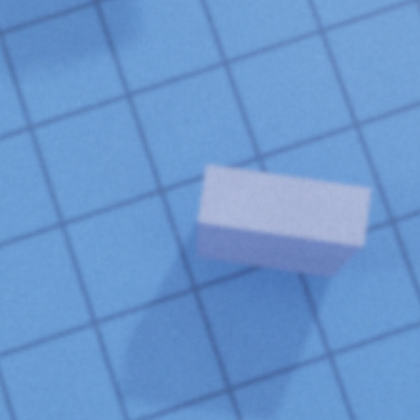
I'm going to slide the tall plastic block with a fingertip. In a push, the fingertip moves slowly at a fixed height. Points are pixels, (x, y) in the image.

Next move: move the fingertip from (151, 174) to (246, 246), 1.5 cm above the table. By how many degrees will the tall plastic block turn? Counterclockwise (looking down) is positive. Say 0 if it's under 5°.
16
